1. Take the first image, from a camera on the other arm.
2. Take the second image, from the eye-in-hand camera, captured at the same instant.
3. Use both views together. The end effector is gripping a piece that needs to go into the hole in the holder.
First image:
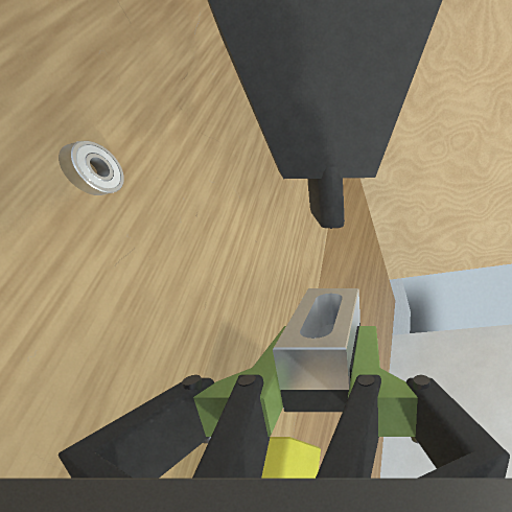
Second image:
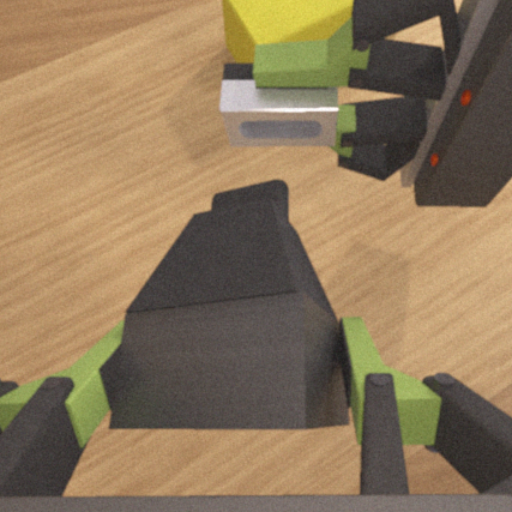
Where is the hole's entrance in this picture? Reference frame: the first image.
(323, 312)

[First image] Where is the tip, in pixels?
(326, 218)

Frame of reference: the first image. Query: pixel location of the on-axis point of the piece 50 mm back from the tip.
(312, 22)

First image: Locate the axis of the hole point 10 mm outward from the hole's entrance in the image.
(320, 285)

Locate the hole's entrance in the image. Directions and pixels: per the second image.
(280, 129)

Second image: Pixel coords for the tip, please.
(249, 191)

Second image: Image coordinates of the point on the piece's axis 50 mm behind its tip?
(244, 319)

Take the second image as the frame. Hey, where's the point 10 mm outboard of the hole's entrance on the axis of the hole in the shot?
(280, 150)

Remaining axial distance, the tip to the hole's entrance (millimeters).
29 mm

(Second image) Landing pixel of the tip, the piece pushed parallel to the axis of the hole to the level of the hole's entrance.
(252, 127)

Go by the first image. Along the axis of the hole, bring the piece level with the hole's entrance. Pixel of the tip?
(332, 299)

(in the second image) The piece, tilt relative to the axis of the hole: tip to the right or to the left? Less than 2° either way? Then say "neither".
neither

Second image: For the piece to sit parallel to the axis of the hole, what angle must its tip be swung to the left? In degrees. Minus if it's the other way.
-1

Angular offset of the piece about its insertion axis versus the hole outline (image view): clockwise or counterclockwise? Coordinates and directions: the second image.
counterclockwise

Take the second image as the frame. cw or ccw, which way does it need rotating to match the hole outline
cw

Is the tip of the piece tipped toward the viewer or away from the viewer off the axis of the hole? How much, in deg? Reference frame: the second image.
away, 1°

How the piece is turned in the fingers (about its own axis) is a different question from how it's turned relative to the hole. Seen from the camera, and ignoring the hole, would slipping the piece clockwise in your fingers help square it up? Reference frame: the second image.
Yes

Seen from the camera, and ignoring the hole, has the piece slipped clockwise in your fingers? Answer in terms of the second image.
No

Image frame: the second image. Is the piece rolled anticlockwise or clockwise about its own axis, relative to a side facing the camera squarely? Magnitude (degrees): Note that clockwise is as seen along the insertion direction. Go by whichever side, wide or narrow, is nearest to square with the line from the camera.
anticlockwise, 29°
